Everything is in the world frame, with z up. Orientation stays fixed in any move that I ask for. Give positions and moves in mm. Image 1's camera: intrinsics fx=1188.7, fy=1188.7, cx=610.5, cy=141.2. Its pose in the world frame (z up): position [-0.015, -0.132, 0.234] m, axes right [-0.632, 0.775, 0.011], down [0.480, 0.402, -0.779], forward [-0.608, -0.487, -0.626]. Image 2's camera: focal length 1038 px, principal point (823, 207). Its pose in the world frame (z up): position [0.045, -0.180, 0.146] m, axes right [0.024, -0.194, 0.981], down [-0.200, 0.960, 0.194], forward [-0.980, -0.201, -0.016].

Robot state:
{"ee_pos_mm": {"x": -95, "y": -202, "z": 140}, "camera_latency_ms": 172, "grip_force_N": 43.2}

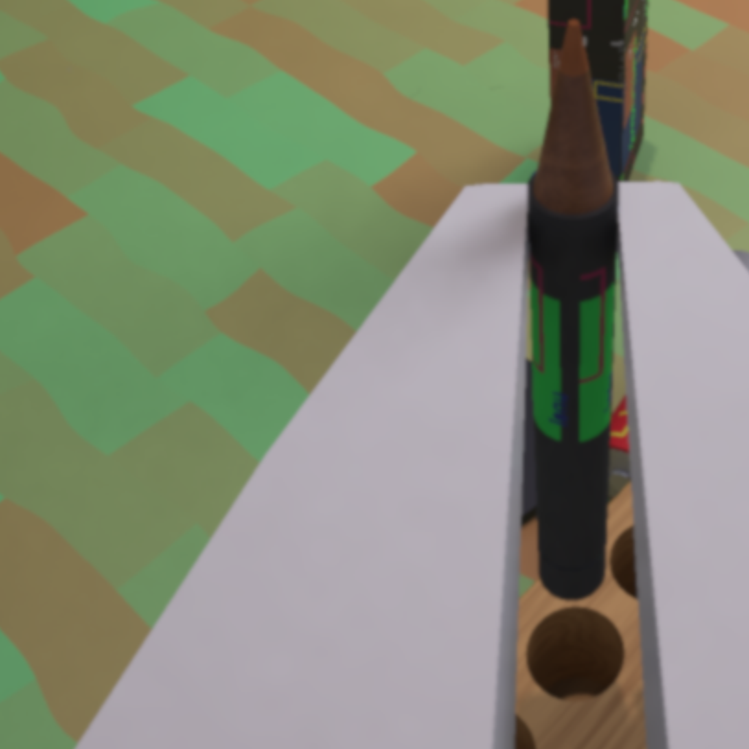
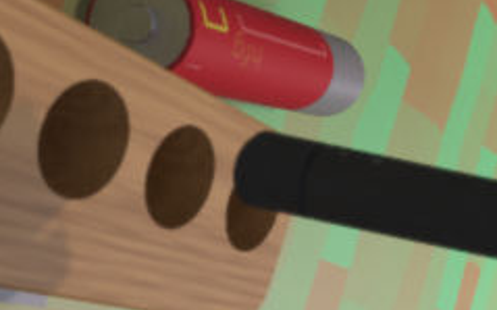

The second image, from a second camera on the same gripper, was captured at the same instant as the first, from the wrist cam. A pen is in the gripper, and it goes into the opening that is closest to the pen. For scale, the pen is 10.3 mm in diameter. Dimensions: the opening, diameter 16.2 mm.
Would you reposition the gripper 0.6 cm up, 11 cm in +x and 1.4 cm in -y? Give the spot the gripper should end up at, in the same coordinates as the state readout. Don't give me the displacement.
{"x": 15, "y": -216, "z": 146}
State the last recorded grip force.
43.2 N
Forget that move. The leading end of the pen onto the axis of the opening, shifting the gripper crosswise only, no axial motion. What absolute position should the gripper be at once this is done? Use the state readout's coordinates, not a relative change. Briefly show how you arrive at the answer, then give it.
Now at {"x": -95, "y": -202, "z": 140}
Move by {"x": 1, "y": 1, "z": 0}
x: -95 + 1 = -94
y: -202 + 1 = -201
z: 140 + 0 = 140
Answer: {"x": -94, "y": -201, "z": 140}
